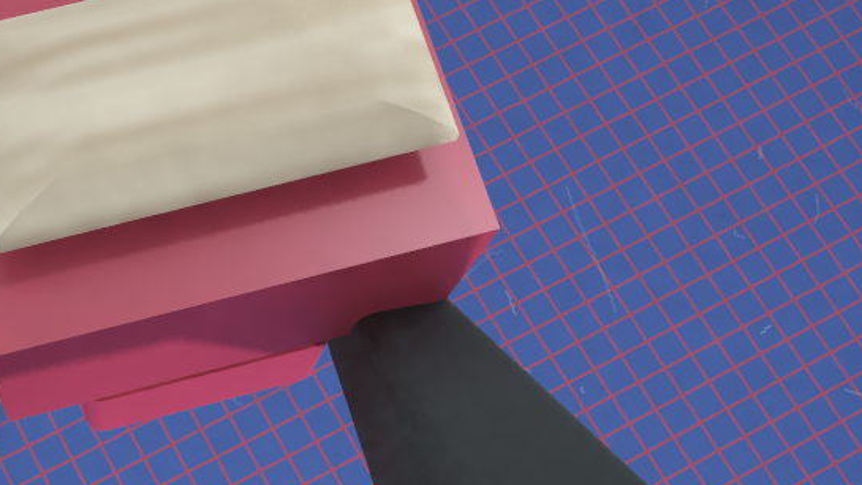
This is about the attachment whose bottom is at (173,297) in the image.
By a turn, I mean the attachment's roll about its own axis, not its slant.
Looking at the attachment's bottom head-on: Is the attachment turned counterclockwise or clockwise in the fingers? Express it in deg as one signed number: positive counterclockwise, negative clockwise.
-13
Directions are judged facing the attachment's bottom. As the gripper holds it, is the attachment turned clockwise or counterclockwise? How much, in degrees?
13° clockwise
